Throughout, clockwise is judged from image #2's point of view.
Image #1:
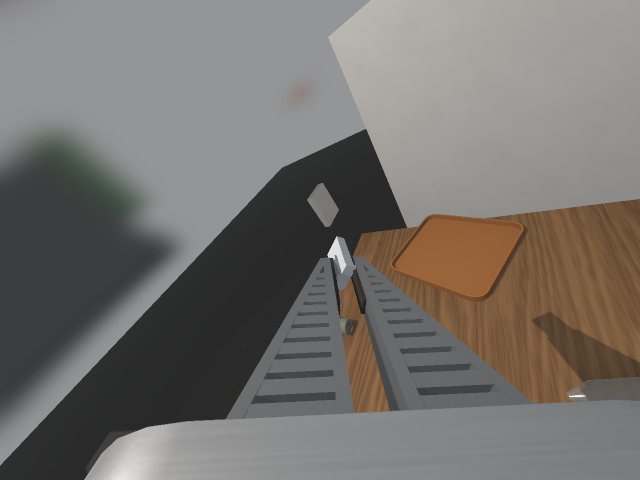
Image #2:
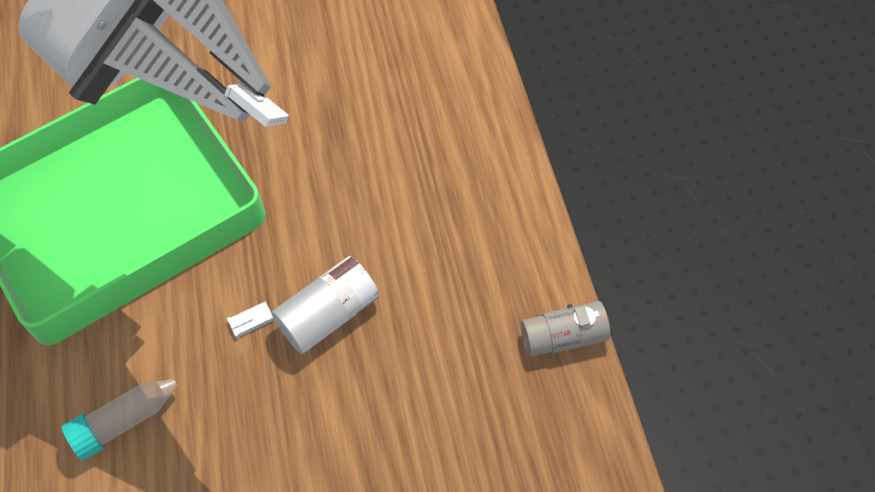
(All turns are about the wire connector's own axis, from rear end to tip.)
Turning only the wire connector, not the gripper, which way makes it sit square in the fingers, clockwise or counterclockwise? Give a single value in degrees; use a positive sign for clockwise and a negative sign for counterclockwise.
22.9

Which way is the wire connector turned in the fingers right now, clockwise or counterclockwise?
Counterclockwise
